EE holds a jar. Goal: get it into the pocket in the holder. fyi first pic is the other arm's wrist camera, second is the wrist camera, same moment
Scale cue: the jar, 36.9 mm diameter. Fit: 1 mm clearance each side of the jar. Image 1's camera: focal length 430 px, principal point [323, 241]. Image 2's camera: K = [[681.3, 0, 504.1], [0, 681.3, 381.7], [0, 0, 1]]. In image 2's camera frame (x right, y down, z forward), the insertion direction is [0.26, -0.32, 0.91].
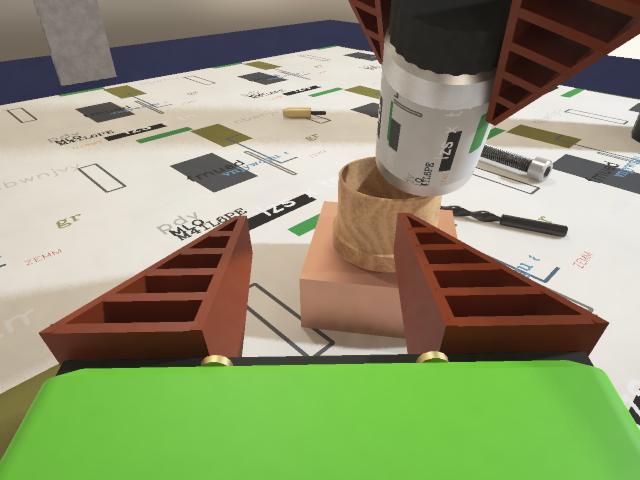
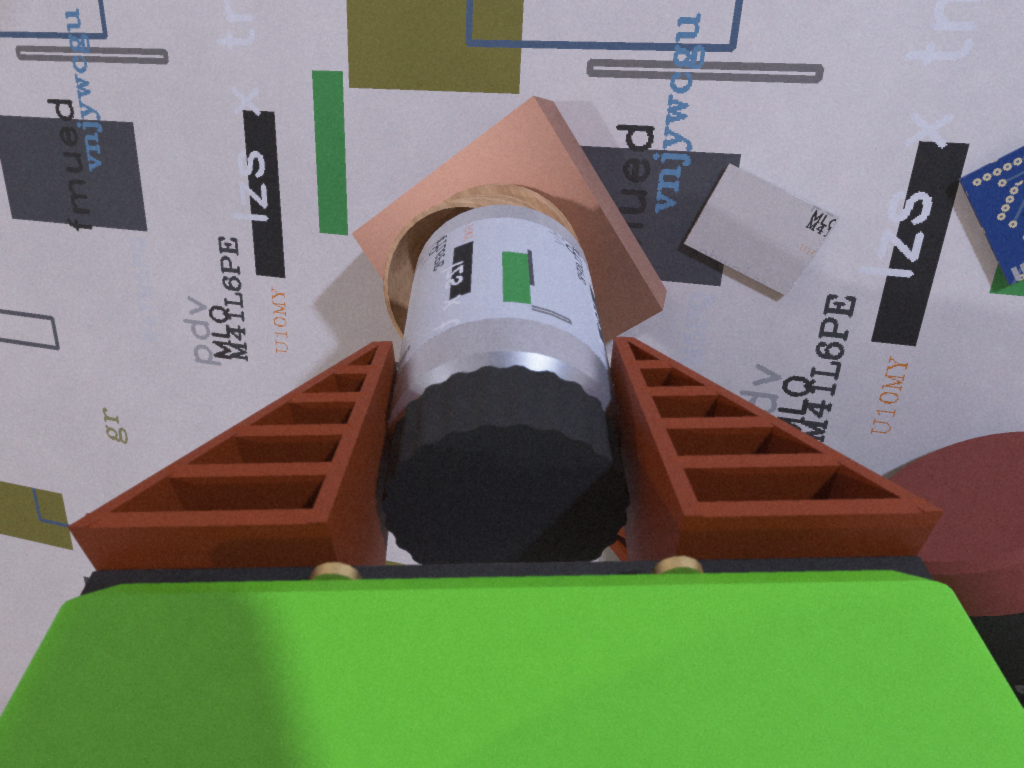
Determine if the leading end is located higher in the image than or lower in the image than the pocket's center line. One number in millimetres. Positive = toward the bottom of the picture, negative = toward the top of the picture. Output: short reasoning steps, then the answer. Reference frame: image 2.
Leading end at [502, 281], pocket at [465, 293]
Gap along the axis ≈ 8.1 mm
Pushed straight in, it lands at [511, 274]
Its miss has a component of 21.3 px toward the top of the picture
Scale that way ≈ 4.35 px/mm
Offset = 21.3 / 4.35 = 4.9 mm
Answer: -4.9

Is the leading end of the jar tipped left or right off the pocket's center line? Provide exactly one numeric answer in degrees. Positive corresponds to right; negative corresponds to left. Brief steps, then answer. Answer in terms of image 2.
Leading end at [502, 281]
50 mm back along its center line: [504, 447]
If it were straight, that would be at [412, 345]
The difference has a component of 79.7 px right
At about 6.29 px/mm, that's 79.7 / 6.29 = 12.7 mm
Its back end leans asin(12.7 / 50) = 15° that way, so its leading end points left
Answer: -15

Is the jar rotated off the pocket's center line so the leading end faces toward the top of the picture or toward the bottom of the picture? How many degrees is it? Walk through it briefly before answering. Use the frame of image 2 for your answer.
Leading end at [502, 281]
50 mm back along its center line: [504, 447]
If it were straight, that would be at [412, 345]
The difference has a component of 105.0 px toward the bottom of the picture
At about 6.16 px/mm, that's 105.0 / 6.16 = 17.0 mm
Its back end leans asin(17.0 / 50) = 20° that way, so its leading end points toward the top of the picture
Answer: up, 20°
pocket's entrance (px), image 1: [390, 175]
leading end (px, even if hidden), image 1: [424, 160]
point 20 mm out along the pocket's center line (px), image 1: [395, 126]
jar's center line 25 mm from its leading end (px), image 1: [435, 108]
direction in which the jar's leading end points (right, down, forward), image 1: [0.05, 0.52, 0.85]
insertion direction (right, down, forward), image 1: [0.00, 0.83, 0.56]
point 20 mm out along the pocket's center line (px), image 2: [435, 313]
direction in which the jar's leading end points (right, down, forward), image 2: [-0.01, -0.64, 0.77]
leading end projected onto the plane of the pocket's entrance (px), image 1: [421, 180]

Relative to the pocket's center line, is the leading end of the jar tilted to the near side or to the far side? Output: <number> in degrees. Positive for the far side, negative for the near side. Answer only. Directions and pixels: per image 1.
25

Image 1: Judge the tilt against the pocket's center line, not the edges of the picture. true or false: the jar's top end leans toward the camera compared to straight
true
